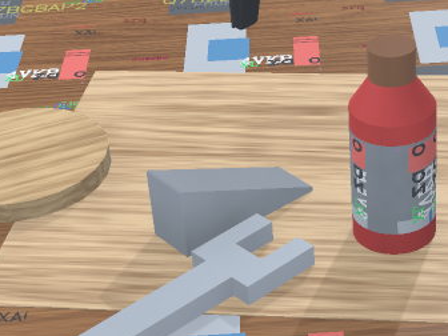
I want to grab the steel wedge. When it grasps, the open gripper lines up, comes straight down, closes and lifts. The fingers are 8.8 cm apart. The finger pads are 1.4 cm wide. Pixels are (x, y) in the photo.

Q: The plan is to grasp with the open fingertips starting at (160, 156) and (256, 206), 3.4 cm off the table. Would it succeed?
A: Yes.
